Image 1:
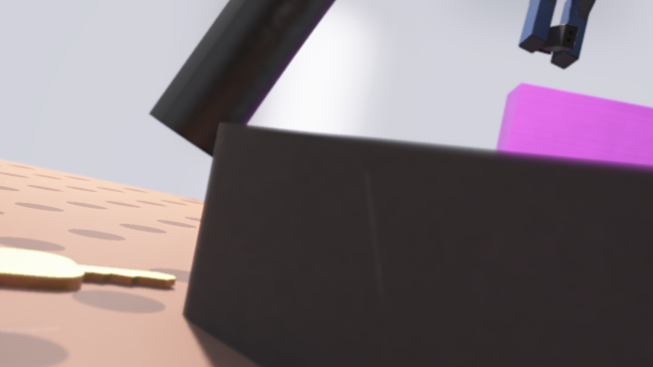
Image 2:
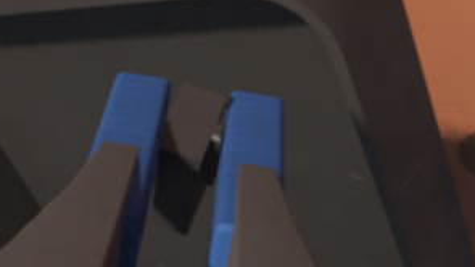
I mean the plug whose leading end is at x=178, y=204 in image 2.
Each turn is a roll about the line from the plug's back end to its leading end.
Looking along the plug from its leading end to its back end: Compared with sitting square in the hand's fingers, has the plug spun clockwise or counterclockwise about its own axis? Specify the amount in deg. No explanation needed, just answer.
Counterclockwise, 12°

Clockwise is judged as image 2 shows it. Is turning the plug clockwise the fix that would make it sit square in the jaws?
No

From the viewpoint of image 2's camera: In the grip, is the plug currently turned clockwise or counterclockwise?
Clockwise
